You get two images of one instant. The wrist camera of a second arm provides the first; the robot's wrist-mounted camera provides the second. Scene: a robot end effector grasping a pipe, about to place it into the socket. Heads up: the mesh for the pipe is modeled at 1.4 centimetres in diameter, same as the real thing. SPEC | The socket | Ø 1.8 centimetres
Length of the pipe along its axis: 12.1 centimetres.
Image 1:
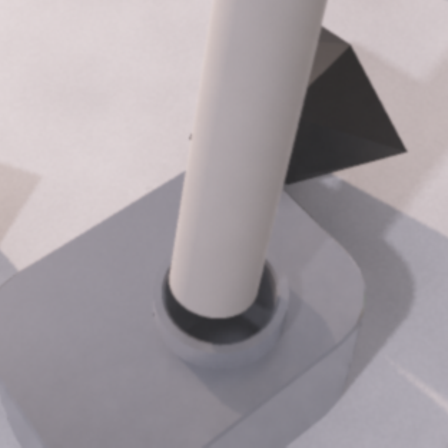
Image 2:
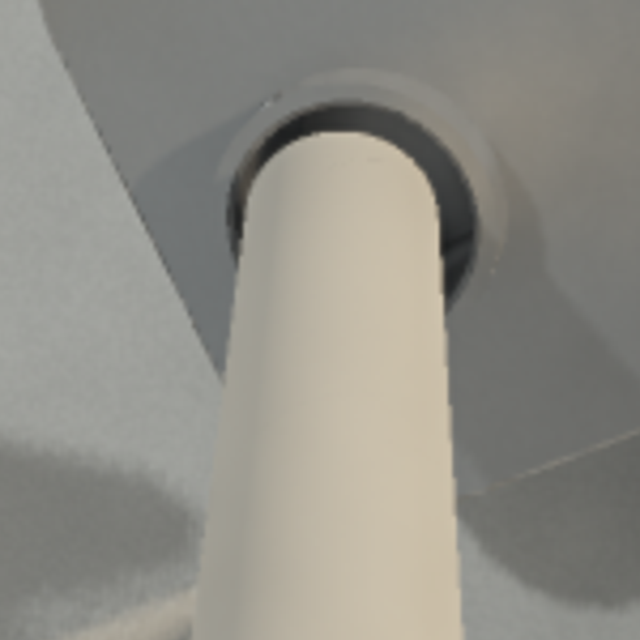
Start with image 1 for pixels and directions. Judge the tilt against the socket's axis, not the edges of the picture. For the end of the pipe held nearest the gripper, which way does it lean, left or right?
right
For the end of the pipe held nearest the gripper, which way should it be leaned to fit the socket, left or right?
left
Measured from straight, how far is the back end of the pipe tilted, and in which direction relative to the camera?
11°, away from the camera
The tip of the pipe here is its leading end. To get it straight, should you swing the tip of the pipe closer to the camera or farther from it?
farther
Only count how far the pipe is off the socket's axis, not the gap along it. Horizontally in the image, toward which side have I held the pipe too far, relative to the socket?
The left.
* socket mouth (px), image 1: (221, 290)
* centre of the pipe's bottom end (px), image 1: (213, 282)
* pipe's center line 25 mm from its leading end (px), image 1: (237, 164)
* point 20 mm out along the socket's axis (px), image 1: (223, 220)
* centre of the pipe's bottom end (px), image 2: (341, 220)
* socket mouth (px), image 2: (351, 225)
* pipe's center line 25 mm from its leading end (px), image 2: (335, 382)
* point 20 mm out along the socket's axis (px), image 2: (298, 302)
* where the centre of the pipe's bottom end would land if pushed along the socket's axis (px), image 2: (349, 209)
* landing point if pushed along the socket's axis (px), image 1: (213, 292)
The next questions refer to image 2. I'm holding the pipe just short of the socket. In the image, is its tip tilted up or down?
Up
